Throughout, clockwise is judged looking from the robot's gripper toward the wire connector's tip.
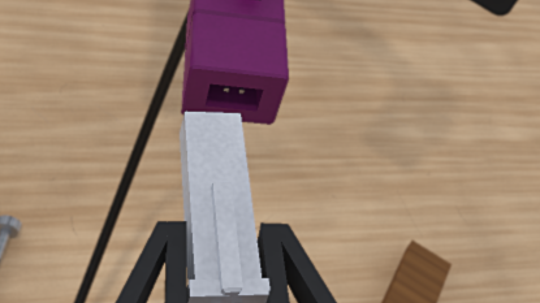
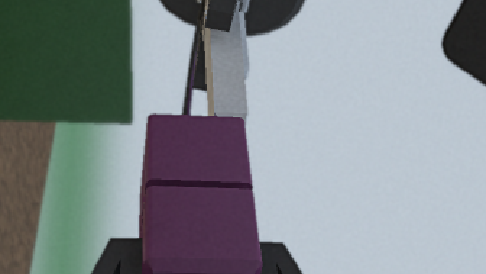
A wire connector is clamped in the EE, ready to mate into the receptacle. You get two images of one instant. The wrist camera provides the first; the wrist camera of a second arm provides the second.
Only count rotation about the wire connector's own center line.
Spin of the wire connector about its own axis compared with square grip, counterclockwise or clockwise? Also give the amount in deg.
4.3° clockwise
